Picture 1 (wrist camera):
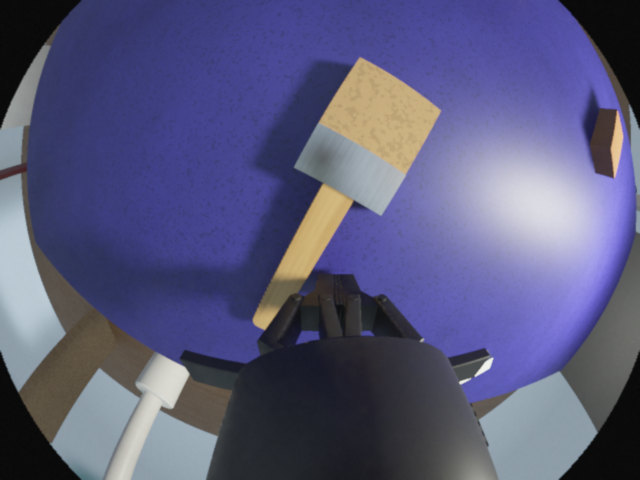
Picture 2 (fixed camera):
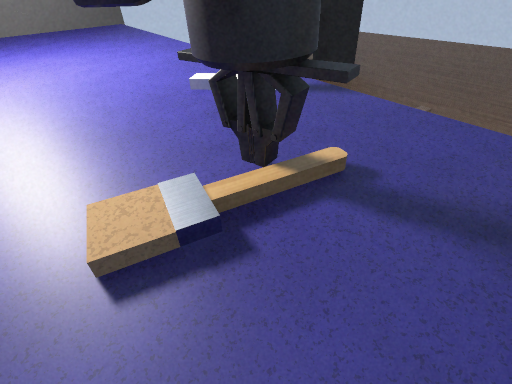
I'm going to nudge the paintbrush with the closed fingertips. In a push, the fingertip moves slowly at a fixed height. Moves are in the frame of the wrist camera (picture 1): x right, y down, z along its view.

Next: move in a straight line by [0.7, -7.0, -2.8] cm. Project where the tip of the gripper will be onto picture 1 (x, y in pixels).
[351, 163]

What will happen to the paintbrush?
It slides along with almost no turn.
